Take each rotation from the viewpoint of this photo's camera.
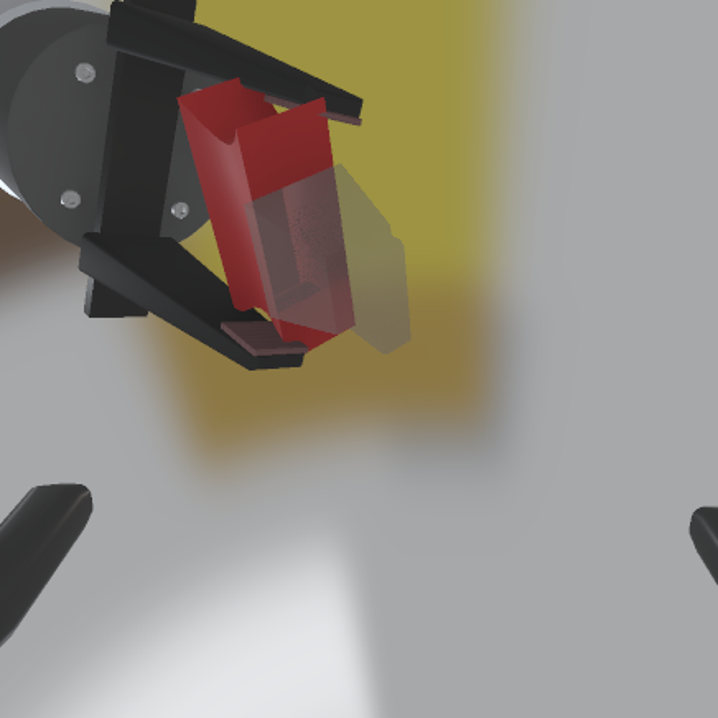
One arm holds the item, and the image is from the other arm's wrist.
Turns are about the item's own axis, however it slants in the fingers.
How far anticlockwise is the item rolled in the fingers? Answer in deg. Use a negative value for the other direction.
27.9
